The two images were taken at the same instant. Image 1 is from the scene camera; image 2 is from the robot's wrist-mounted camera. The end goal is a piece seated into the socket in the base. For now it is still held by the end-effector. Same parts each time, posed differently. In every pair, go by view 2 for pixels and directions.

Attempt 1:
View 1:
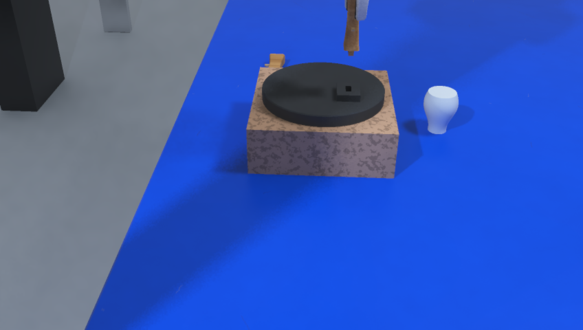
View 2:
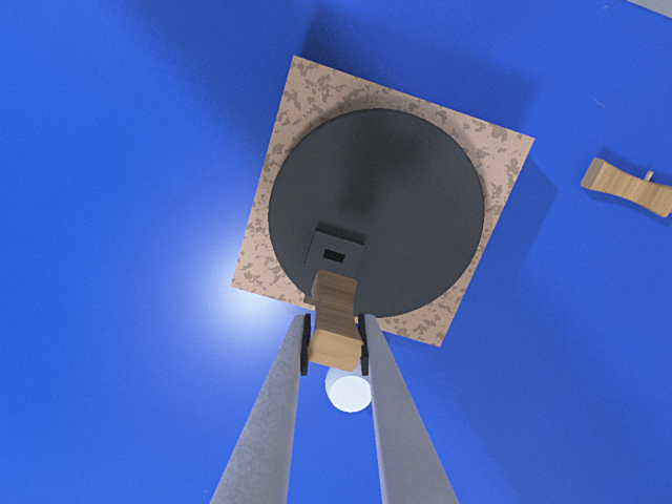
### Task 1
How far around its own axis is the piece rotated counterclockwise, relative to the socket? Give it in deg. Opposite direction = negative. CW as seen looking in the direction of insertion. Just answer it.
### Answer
0
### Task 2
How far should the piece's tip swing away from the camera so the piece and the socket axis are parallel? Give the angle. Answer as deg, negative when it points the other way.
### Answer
0
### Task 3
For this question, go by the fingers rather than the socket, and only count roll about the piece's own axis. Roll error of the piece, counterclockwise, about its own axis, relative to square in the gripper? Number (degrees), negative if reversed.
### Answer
-18
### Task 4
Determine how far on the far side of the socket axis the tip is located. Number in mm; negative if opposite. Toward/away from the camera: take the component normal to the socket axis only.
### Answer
0.0

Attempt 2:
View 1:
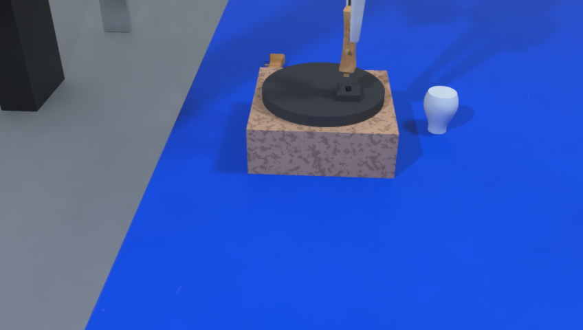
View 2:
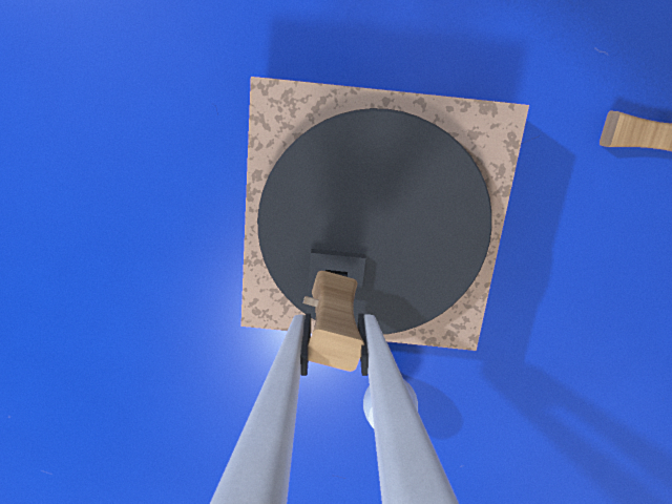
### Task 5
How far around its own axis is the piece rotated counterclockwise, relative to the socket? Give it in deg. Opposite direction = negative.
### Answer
-11
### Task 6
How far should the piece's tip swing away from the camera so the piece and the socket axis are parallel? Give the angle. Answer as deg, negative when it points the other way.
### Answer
1
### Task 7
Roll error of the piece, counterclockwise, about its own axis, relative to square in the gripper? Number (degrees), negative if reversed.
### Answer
-16
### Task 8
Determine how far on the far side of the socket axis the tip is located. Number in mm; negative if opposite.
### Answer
-1.8

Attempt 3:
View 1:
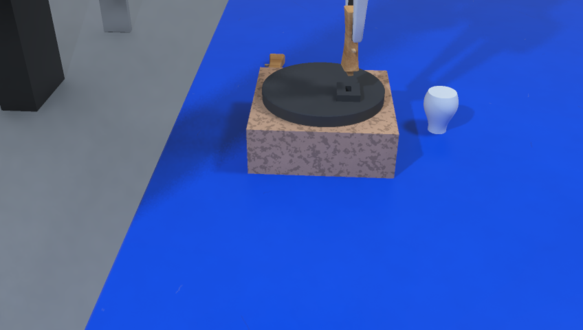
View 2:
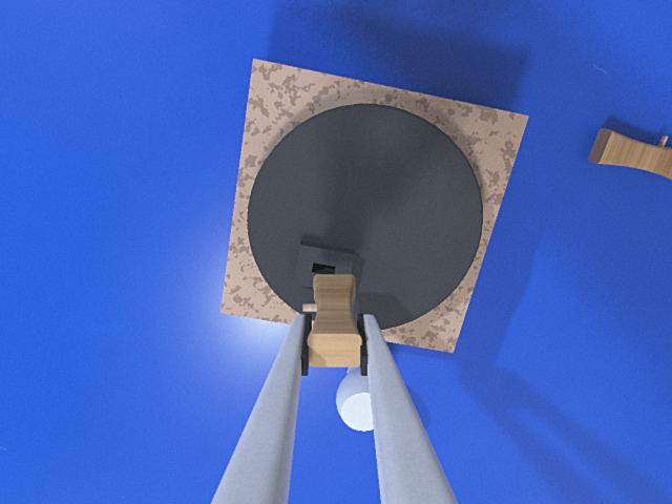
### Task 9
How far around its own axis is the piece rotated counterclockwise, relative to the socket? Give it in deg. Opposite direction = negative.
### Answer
11
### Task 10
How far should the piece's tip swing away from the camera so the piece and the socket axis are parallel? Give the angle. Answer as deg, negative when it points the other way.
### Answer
0
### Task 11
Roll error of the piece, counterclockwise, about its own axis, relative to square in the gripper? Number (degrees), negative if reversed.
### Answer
0
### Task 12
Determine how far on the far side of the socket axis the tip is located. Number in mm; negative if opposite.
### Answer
1.0

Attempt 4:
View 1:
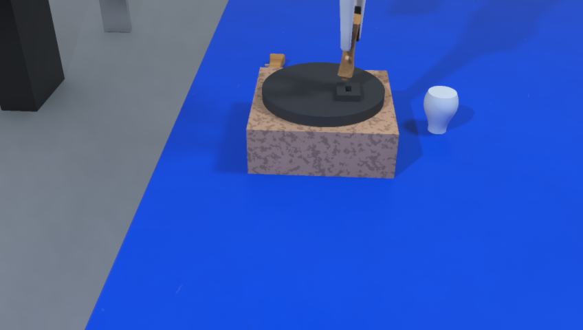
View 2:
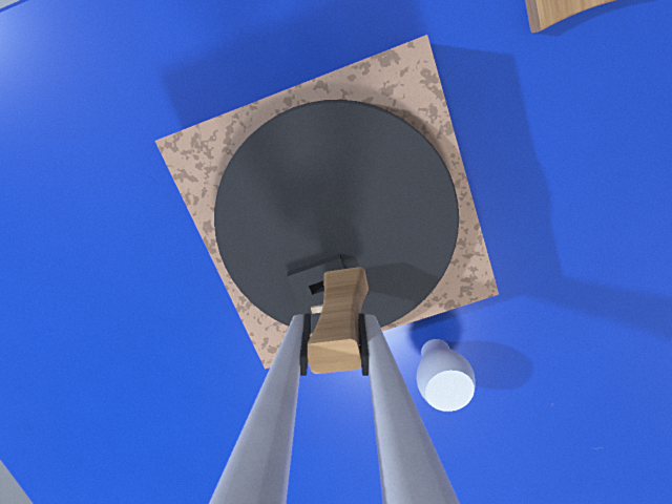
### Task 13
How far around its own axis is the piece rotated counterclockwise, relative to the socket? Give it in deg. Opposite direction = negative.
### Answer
-8
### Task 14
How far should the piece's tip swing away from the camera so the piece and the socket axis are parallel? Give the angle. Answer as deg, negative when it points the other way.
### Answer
6
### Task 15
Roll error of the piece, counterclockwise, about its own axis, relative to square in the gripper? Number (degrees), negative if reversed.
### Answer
12
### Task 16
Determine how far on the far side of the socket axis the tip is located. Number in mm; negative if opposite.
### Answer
-6.7

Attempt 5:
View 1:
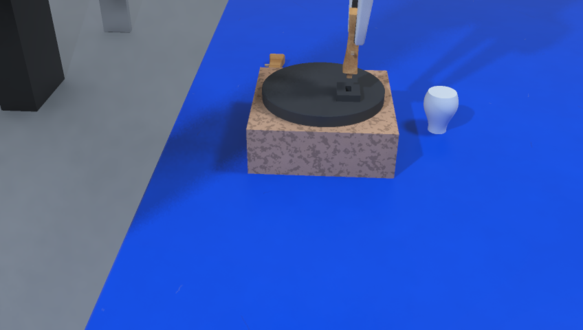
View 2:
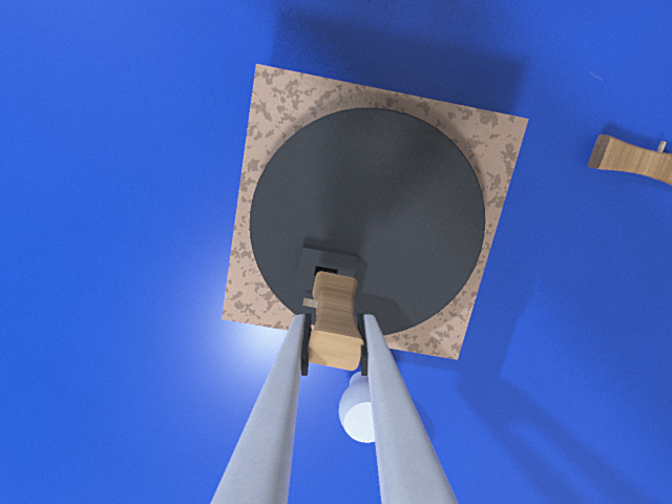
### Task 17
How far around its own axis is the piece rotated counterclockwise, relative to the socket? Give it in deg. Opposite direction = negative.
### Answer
-2
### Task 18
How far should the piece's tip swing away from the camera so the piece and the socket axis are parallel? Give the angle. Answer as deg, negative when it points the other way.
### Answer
3
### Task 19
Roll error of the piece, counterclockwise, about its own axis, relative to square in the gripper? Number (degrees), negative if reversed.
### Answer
-12
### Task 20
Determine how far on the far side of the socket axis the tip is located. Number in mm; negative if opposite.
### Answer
0.8

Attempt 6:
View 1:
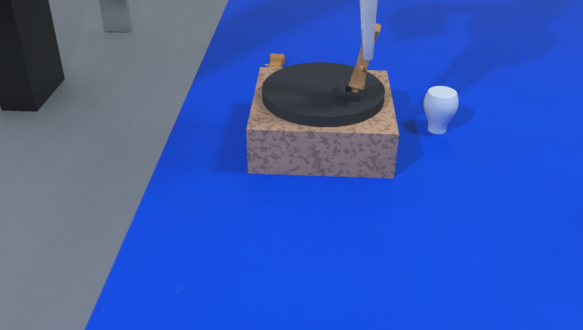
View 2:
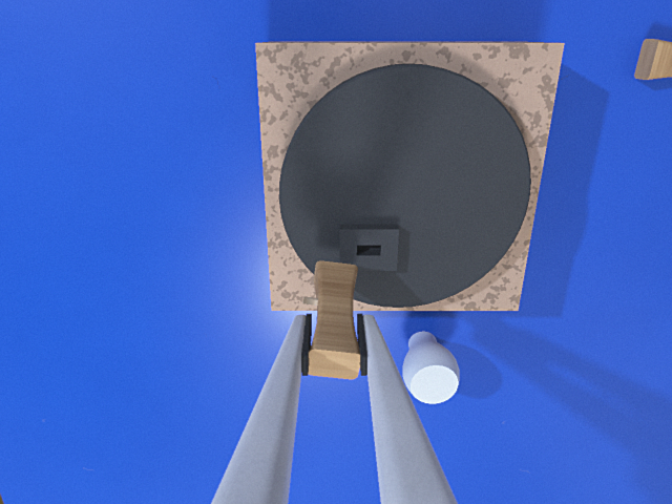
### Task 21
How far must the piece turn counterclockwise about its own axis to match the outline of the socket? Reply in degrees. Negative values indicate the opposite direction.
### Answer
8
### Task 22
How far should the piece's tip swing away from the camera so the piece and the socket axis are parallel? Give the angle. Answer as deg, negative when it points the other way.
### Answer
10
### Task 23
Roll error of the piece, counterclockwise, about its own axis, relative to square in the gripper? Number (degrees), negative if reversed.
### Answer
-8
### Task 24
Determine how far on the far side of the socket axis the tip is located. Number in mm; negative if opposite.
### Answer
3.4
